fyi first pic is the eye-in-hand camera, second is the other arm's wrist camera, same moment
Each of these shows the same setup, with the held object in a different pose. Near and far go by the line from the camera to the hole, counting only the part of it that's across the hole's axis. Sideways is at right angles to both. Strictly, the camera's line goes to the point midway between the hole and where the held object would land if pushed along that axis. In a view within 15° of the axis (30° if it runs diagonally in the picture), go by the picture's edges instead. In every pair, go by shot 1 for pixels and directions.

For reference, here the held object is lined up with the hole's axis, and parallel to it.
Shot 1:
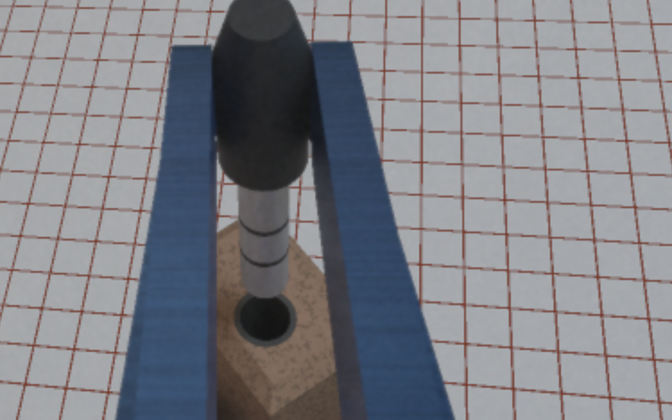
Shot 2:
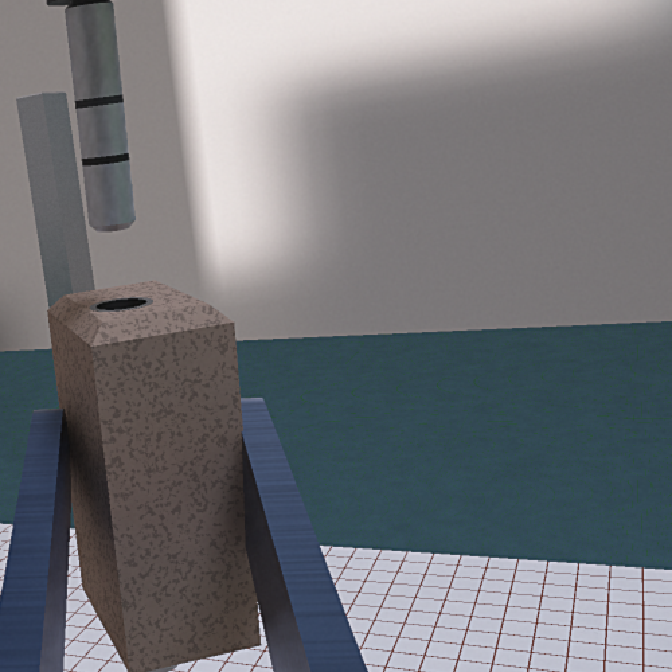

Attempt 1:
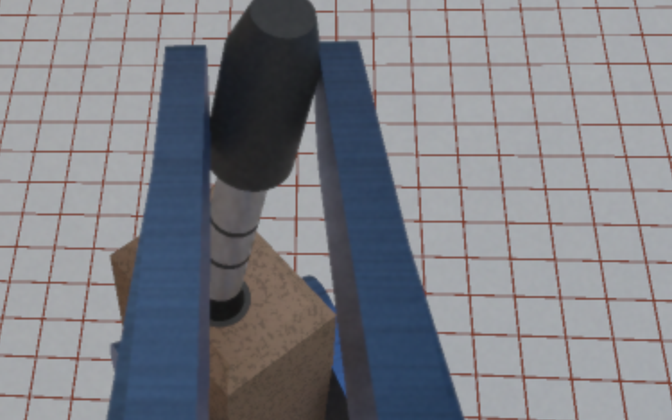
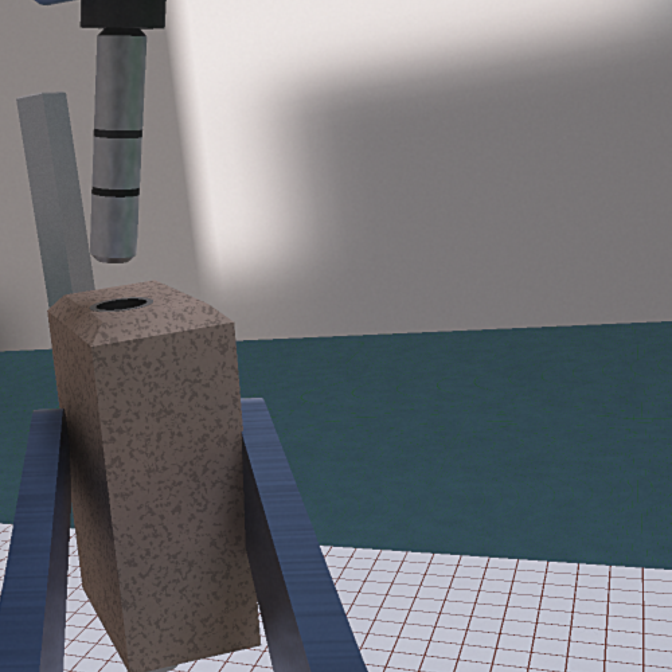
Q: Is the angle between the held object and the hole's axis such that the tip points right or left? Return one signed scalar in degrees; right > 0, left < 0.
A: -9
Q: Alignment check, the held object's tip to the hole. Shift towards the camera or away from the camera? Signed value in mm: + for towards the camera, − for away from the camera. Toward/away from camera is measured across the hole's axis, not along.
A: -1.3
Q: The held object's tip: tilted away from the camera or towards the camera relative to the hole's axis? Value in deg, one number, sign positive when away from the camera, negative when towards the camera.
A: 0
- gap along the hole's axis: 6.5 mm

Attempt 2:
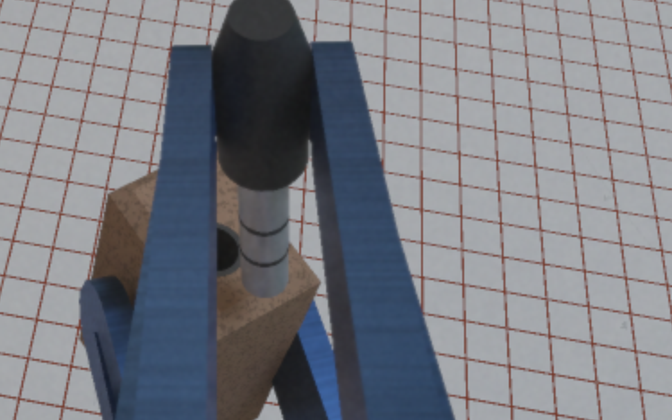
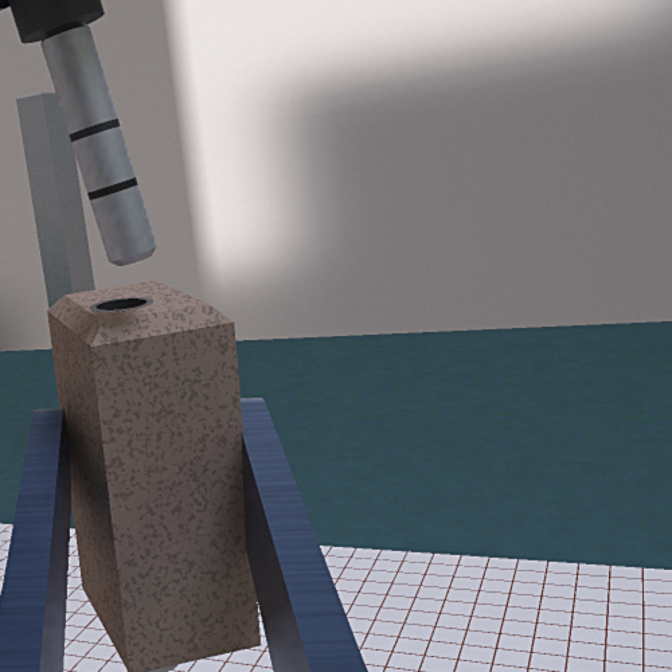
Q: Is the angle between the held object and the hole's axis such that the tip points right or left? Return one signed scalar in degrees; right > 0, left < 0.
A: 11
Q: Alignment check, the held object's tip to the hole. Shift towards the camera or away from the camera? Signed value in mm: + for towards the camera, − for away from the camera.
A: -6.3
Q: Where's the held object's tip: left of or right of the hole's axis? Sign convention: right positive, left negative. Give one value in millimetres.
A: 7.9
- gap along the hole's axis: 7.4 mm

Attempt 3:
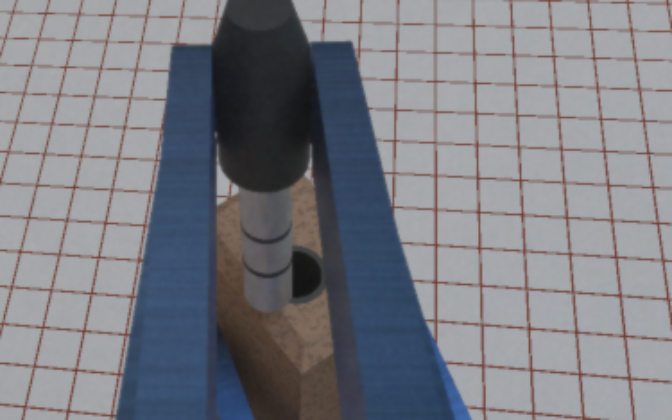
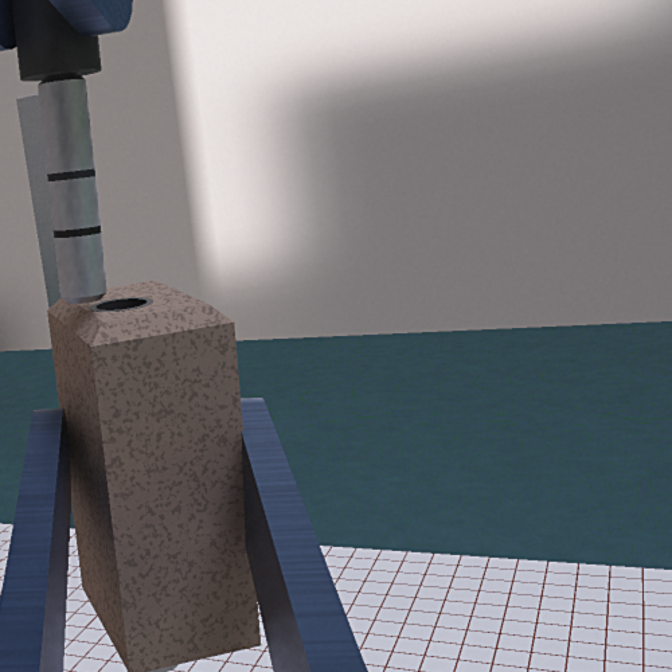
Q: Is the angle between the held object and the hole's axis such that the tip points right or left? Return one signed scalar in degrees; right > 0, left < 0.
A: 1
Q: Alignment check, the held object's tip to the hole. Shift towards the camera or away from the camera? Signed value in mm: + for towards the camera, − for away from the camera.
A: -4.1
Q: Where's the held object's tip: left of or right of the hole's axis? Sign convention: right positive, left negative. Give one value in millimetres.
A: -3.6
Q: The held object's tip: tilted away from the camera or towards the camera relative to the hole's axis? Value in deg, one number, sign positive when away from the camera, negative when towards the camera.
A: -3
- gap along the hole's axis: 1.6 mm

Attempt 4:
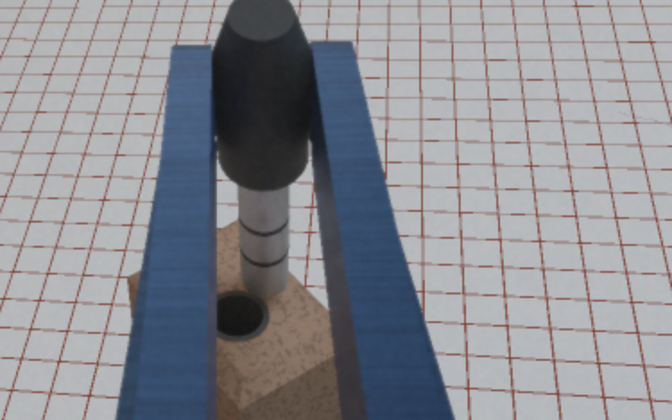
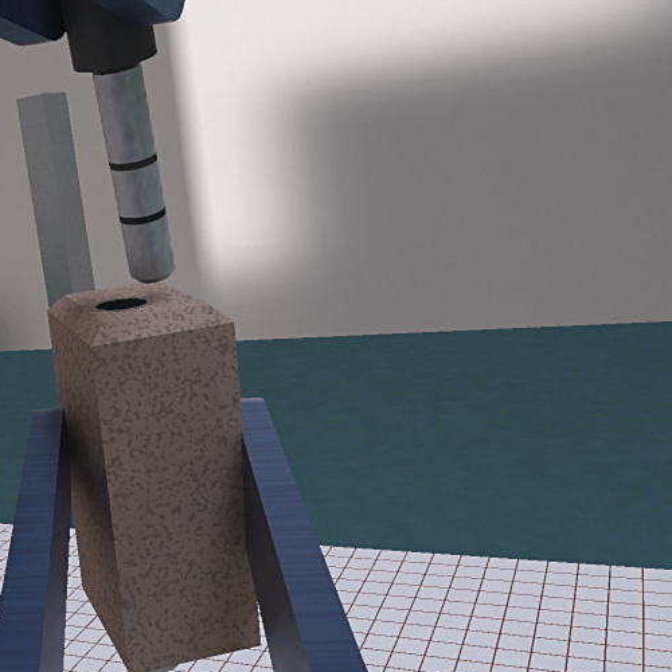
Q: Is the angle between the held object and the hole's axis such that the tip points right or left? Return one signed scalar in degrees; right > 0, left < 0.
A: 0
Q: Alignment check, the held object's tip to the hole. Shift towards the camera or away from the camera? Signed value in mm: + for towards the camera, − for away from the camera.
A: 3.5
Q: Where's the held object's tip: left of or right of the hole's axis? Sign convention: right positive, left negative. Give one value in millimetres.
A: 3.9
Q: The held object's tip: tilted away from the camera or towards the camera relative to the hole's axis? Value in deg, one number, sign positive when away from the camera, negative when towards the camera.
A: 13
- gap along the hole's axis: 3.0 mm
